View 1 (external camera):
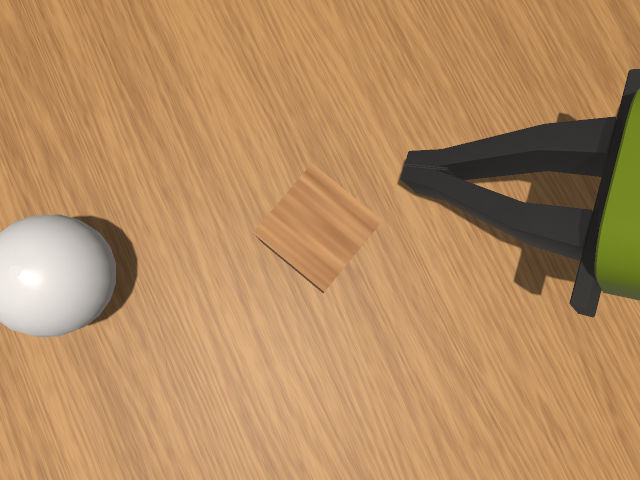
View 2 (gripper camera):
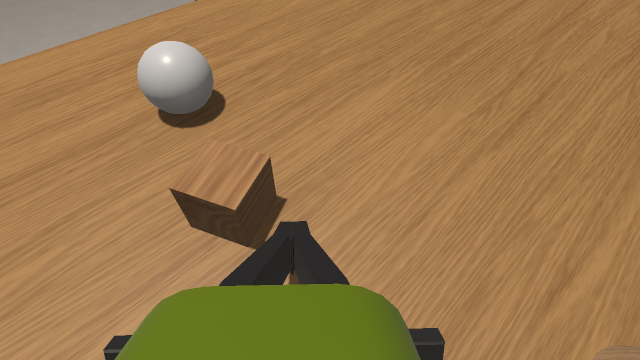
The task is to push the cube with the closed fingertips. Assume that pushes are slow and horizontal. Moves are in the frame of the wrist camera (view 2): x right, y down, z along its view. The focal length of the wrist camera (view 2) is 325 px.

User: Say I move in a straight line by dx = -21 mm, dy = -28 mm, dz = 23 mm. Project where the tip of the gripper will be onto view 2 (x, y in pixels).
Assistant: (260, 182)

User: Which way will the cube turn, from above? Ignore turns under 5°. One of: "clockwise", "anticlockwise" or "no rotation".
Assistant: anticlockwise

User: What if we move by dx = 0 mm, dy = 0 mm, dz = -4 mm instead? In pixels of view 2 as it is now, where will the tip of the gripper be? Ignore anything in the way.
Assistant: (293, 239)

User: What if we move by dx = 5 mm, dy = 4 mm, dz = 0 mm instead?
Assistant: (303, 244)

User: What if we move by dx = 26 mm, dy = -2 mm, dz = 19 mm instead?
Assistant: (342, 228)

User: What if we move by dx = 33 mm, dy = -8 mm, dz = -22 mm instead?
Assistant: (364, 228)
